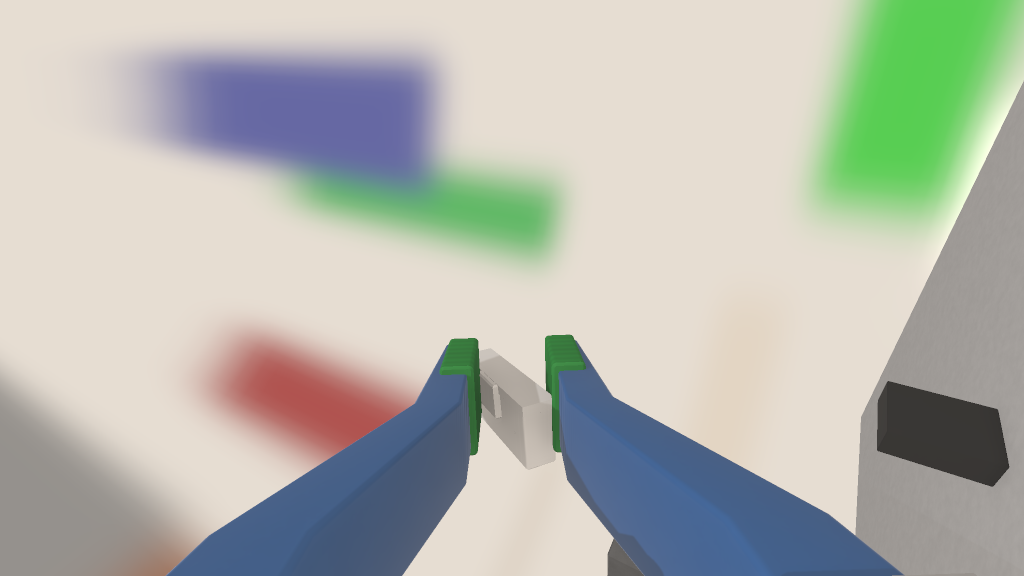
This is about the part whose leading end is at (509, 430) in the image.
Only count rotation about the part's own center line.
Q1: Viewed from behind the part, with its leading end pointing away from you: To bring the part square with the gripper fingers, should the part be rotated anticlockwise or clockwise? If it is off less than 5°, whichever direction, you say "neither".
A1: Clockwise
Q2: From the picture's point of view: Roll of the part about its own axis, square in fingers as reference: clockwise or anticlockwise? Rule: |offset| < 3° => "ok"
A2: Anticlockwise
